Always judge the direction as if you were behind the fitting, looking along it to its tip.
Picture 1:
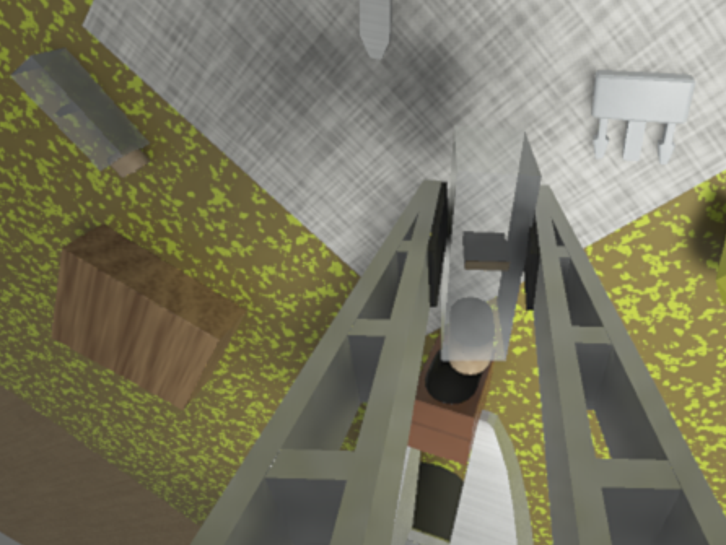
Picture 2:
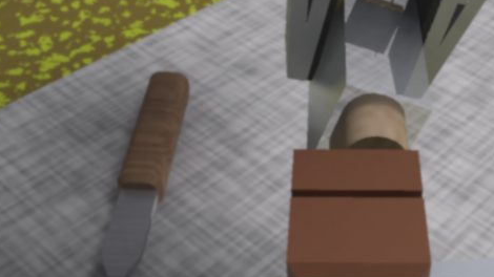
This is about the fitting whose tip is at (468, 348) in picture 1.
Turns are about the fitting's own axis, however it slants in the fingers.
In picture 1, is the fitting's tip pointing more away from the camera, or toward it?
away
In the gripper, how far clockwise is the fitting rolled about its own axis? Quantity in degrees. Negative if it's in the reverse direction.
-6
